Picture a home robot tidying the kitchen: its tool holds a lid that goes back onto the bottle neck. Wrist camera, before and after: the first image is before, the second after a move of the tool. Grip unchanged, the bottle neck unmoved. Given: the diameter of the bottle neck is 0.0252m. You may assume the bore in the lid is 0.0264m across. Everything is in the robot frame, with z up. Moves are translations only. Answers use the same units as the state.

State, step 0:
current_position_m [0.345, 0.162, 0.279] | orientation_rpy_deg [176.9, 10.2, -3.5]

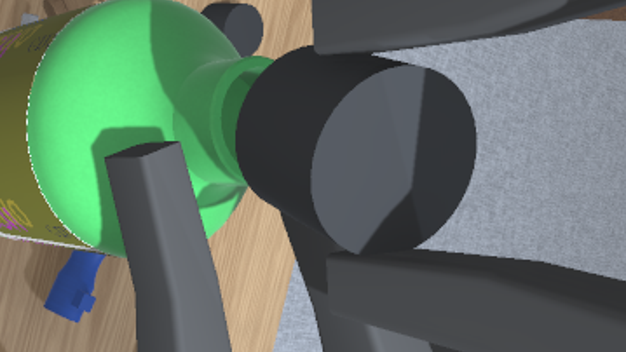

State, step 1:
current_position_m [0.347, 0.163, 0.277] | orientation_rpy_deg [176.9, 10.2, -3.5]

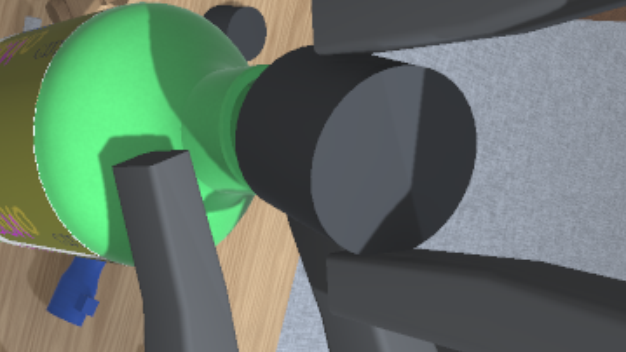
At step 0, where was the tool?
[0.345, 0.162, 0.279]

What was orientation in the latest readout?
[176.9, 10.2, -3.5]
